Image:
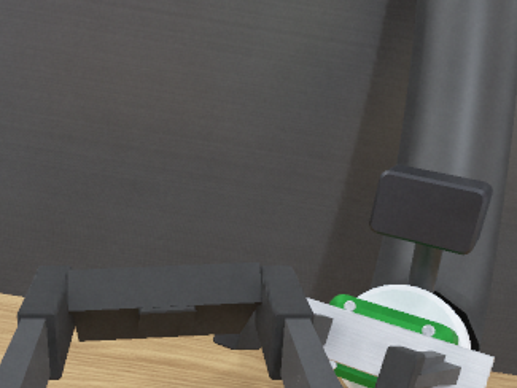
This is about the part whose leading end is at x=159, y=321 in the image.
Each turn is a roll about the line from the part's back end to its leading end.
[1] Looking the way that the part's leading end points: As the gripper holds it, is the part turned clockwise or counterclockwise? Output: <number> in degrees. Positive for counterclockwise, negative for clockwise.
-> +4
